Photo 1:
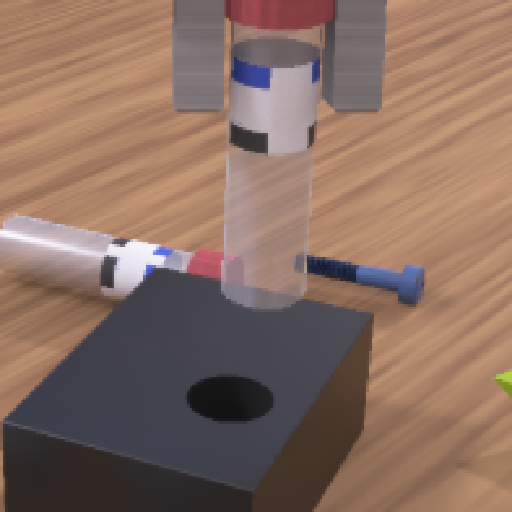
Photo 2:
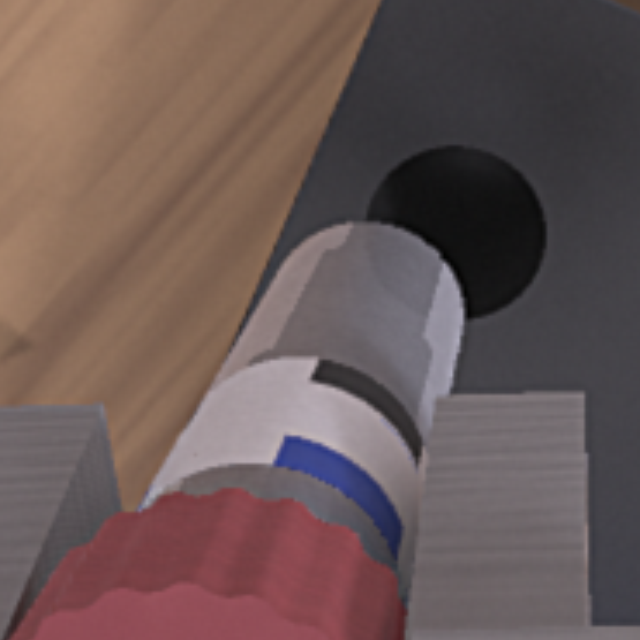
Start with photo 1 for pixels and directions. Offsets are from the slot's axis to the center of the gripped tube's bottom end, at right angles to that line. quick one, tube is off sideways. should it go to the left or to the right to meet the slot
to the left
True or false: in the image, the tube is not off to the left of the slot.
True
